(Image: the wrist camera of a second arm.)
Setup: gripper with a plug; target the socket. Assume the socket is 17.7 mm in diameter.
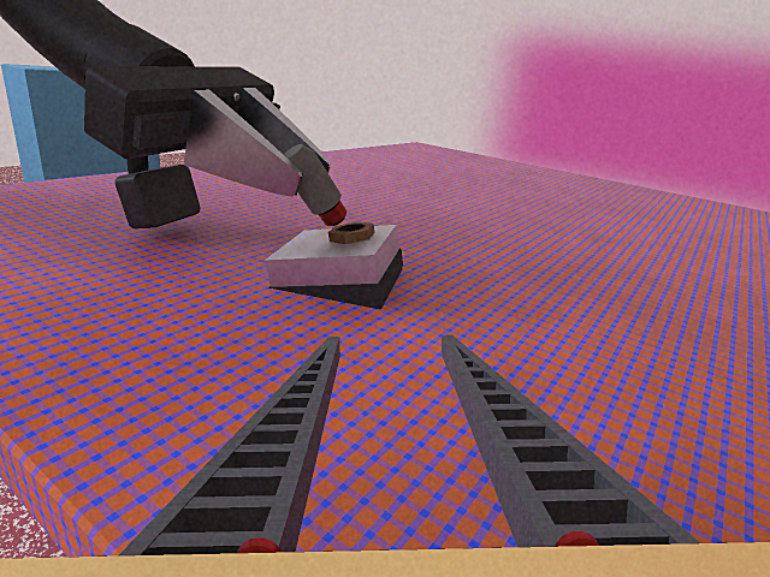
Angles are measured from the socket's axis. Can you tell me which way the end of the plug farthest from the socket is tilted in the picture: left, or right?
Left
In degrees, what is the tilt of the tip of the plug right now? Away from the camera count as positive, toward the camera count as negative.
+14.4°
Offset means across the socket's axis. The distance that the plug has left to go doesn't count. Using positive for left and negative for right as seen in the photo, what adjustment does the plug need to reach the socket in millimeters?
-8 mm
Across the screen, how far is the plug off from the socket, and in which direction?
8 mm to the left
